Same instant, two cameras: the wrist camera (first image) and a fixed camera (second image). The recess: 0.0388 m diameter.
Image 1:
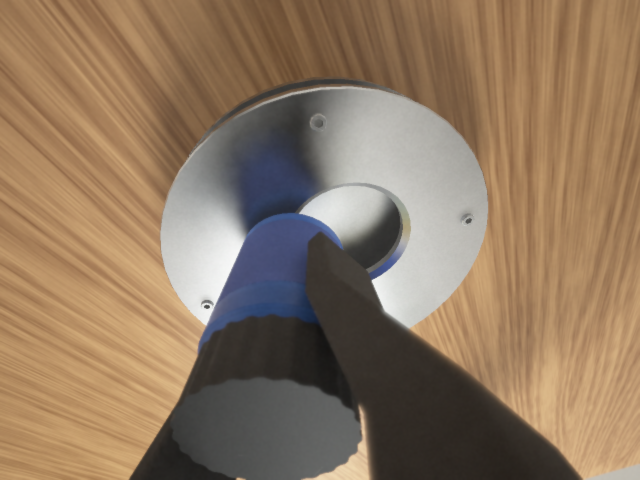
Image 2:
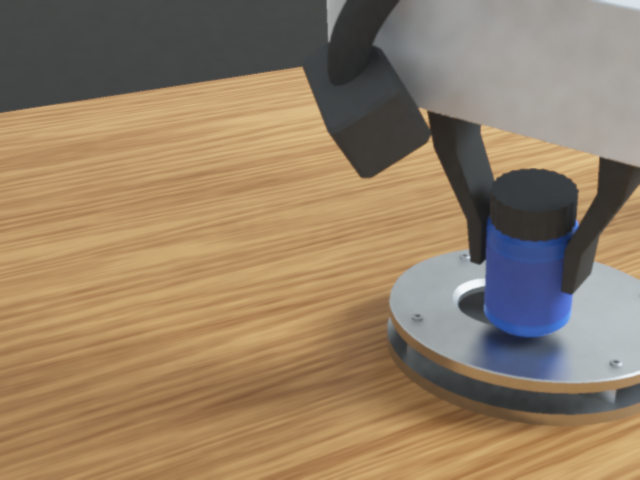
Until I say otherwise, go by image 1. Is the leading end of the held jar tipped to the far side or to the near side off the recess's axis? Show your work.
Leading end at (293, 256)
50 mm back along its center line: (270, 415)
If it were straight, that would be at (310, 428)
The difference has a component of 18.0 px to the near side
At about 2.73 px/mm, that's 18.0 / 2.73 = 6.6 mm
Its back end leans asin(6.6 / 50) = 8° that way, so its leading end points to the far side
=> far side

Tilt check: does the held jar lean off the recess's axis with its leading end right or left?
right
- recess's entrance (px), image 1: (348, 241)
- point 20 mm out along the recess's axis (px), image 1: (363, 283)
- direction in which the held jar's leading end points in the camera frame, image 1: [0.00, -0.49, 0.87]
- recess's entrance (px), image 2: (508, 302)
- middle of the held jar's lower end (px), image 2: (527, 314)
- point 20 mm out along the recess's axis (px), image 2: (514, 255)
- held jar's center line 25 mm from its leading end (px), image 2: (530, 258)
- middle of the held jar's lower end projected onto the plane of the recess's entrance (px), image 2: (525, 325)
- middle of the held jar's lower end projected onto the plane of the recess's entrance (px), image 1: (292, 247)
